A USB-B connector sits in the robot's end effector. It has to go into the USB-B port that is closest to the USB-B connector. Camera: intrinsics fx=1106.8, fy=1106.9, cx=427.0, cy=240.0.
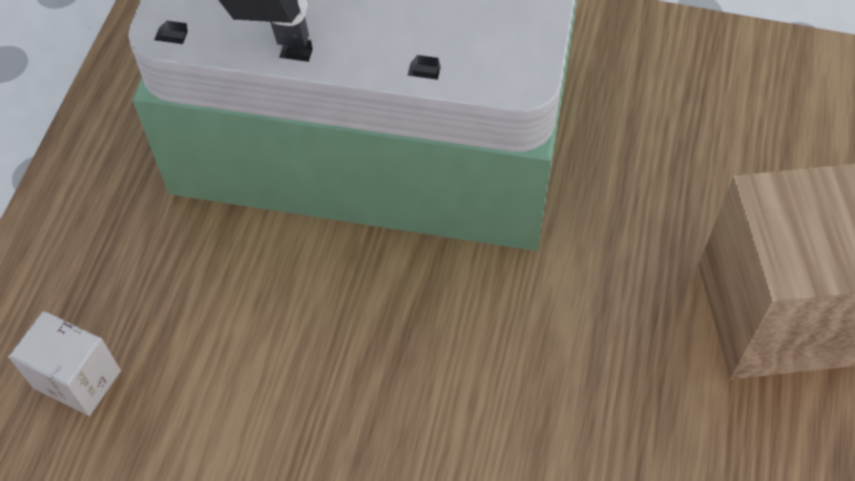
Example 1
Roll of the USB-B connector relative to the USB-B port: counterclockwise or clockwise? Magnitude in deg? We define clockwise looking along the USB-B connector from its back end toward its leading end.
0°
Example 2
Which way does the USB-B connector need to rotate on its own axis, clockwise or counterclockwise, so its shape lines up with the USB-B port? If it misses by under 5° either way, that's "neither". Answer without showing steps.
neither
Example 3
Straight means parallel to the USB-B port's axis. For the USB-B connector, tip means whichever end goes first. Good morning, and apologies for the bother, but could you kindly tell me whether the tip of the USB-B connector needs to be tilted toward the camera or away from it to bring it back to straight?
Toward
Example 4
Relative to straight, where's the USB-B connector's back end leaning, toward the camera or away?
It's leaning toward the camera.
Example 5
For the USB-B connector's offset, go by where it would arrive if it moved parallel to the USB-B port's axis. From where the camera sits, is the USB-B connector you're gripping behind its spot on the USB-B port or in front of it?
Behind
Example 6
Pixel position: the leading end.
x=294, y=35
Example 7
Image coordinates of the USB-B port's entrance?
x=297, y=49
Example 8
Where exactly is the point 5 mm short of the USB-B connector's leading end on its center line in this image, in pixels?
x=291, y=25
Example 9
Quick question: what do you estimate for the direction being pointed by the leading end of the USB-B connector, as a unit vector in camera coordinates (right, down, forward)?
[0.04, 0.38, 0.92]
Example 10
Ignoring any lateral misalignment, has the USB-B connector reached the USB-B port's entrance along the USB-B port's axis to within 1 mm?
Yes
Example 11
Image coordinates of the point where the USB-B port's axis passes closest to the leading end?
x=297, y=47
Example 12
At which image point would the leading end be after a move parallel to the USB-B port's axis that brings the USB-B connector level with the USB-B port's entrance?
x=294, y=37
